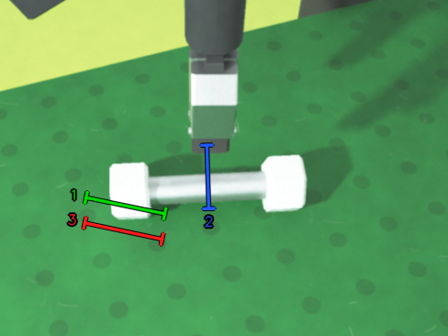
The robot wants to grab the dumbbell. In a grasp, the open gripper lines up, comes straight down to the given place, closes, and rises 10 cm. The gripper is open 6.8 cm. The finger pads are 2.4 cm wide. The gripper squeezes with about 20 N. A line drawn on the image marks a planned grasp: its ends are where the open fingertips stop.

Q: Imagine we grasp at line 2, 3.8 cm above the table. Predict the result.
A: The fingers miss it, and close on air.
